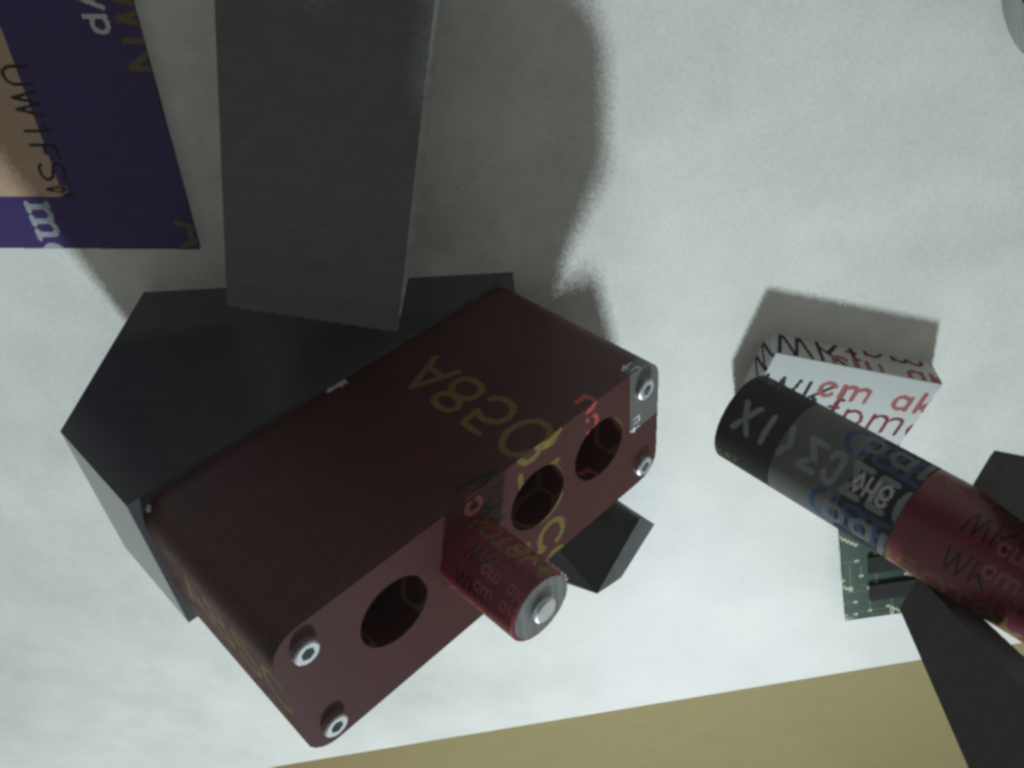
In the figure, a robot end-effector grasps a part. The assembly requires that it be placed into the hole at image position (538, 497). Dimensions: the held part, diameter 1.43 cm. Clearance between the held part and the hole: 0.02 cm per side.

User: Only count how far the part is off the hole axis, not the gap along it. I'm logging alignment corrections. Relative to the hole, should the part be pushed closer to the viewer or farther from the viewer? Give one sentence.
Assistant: It should be pushed farther from the viewer.
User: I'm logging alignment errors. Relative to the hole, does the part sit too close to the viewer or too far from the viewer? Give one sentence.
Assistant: It sits too close to the viewer.
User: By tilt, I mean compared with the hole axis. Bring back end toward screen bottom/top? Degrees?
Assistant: Toward screen top, 2.4°
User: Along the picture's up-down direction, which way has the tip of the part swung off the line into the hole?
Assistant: Upward
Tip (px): [742, 415]
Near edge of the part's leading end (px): [727, 401]
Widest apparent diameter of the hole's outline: 76 px
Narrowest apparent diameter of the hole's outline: 38 px
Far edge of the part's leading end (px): [755, 427]
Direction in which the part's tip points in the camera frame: [-0.67, -0.45, 0.59]
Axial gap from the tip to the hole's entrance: 34.9 mm
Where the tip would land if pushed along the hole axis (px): [575, 329]
